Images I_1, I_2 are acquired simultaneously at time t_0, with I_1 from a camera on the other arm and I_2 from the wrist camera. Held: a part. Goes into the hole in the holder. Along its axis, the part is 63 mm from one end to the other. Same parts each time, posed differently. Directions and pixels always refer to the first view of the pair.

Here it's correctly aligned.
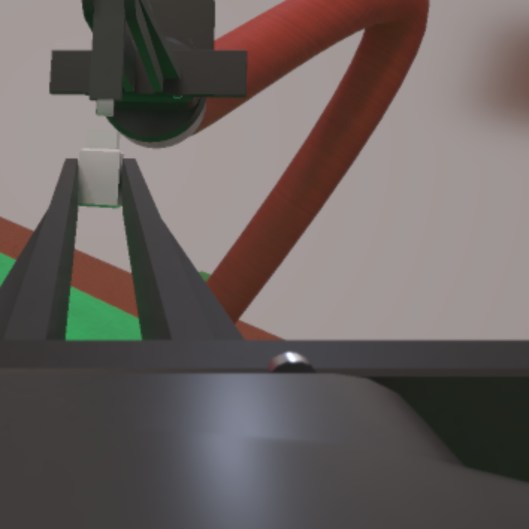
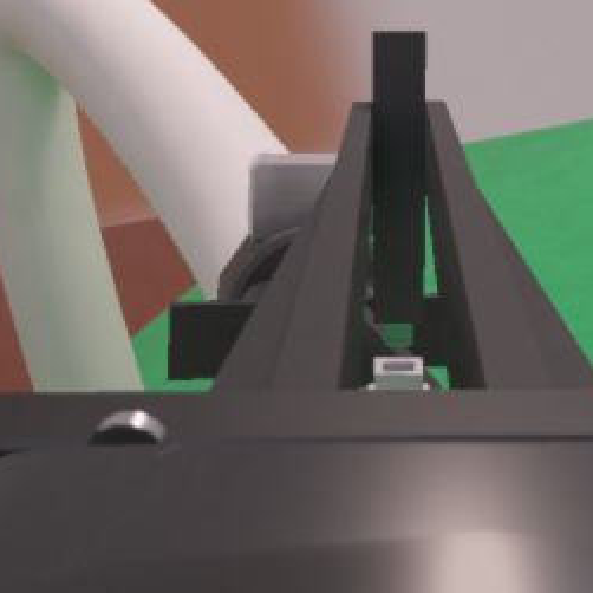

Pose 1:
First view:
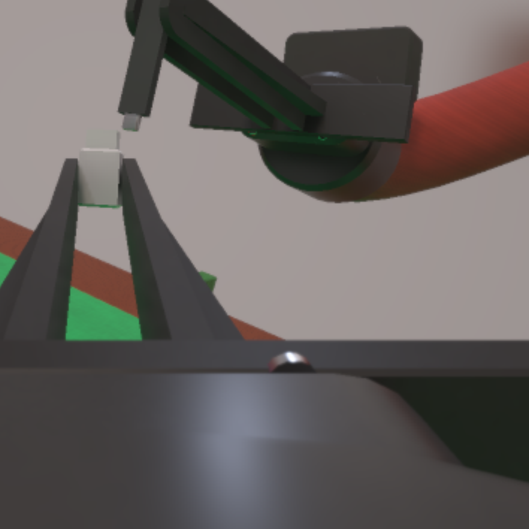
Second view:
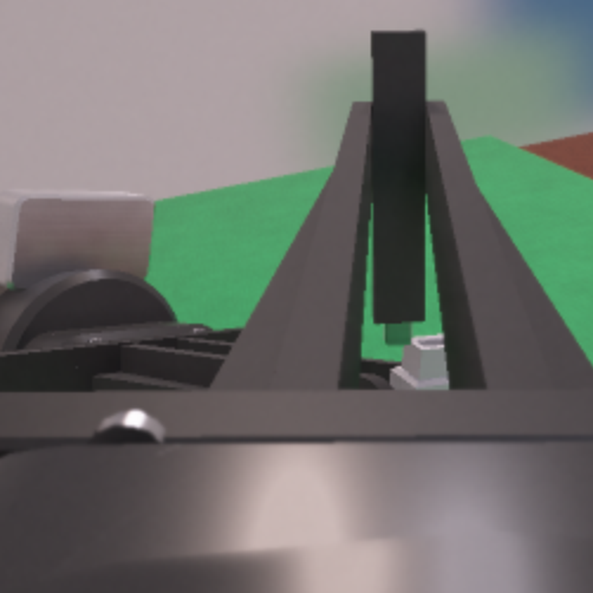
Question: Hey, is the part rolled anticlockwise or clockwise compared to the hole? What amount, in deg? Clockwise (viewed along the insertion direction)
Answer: clockwise, 24 degrees
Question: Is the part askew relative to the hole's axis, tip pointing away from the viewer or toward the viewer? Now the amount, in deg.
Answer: toward, 2 degrees
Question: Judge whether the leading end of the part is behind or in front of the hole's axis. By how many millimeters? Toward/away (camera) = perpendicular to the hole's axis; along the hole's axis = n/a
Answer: in front, 1.3 mm
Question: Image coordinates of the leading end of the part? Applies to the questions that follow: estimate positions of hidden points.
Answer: (129, 130)

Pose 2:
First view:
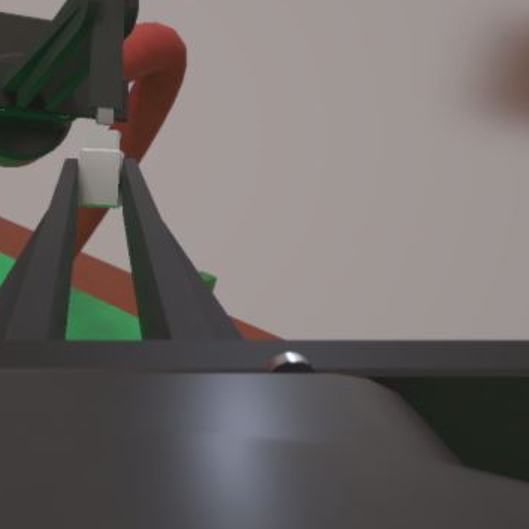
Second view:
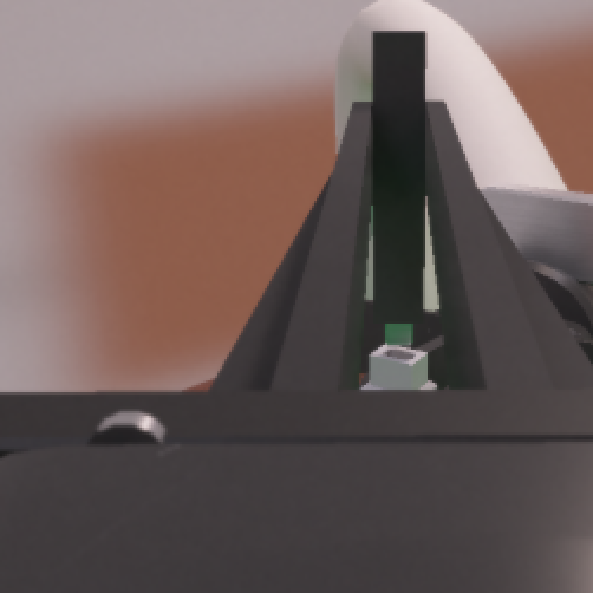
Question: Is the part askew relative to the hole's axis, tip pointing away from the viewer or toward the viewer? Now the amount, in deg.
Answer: toward, 5 degrees
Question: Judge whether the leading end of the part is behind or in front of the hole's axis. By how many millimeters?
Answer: in front, 0.3 mm
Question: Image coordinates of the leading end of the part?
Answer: (104, 124)

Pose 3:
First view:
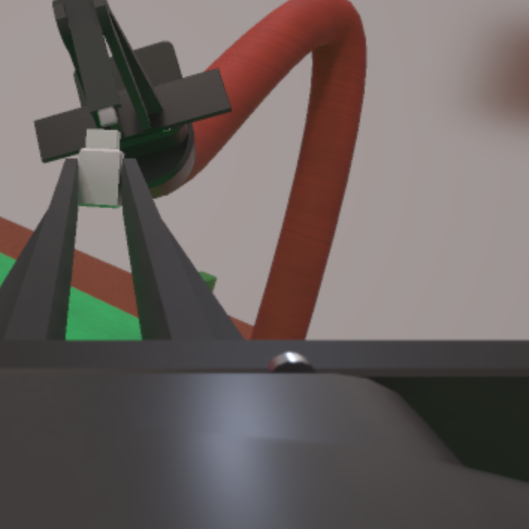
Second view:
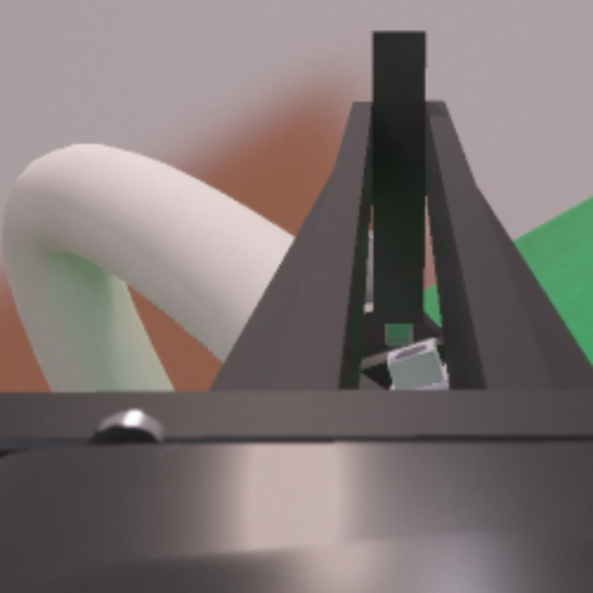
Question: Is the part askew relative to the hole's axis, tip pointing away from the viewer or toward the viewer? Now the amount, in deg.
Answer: toward, 12 degrees
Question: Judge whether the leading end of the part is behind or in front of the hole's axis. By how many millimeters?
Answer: in front, 1.2 mm
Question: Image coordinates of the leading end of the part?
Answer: (109, 124)

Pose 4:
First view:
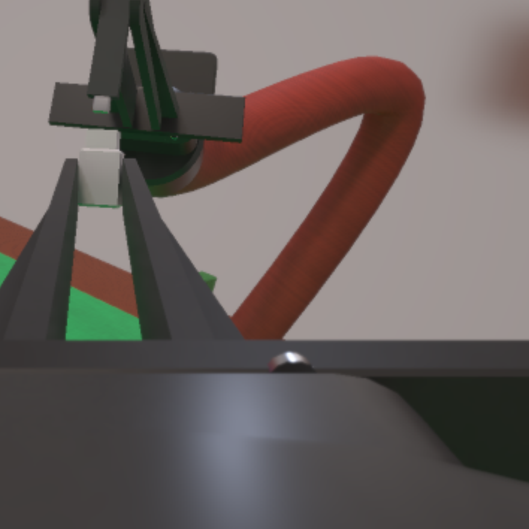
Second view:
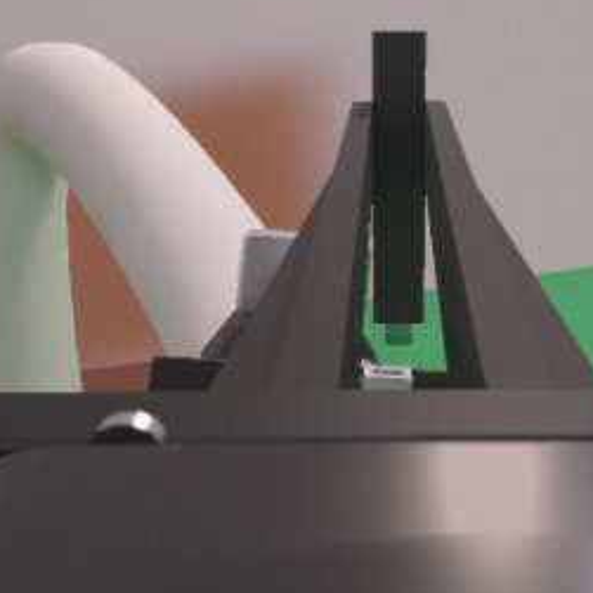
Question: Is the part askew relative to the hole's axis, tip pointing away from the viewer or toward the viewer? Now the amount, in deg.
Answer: toward, 9 degrees
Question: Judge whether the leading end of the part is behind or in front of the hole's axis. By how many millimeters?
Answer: behind, 2.1 mm
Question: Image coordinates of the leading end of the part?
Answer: (100, 111)

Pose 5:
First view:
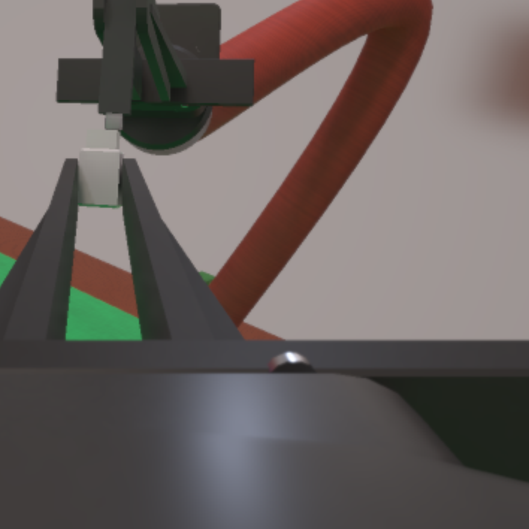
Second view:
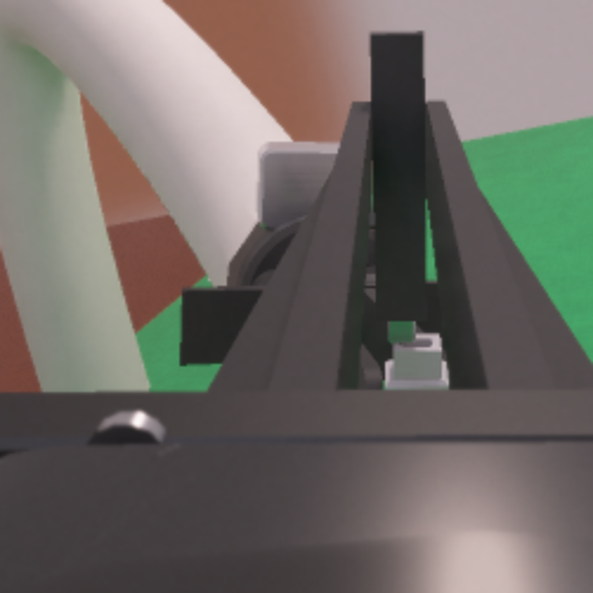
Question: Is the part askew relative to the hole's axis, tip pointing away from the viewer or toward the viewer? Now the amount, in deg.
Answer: toward, 2 degrees
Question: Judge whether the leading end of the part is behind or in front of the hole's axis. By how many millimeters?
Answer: in front, 0.4 mm
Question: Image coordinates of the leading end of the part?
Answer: (113, 129)
